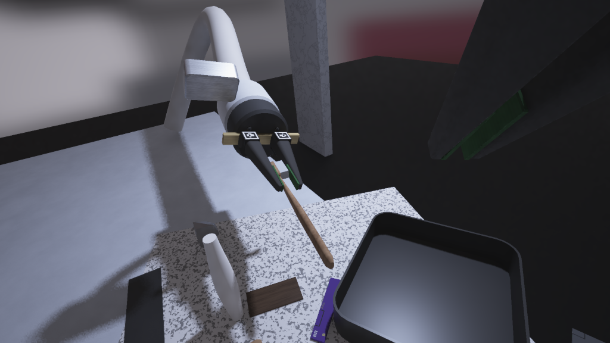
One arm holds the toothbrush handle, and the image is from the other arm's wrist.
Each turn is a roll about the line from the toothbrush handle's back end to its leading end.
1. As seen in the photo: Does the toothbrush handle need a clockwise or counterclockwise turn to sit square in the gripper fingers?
clockwise
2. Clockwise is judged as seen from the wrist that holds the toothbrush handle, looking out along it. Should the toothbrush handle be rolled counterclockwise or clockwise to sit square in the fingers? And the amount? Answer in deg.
16° counterclockwise
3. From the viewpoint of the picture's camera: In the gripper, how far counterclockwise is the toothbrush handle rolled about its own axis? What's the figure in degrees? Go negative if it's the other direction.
16
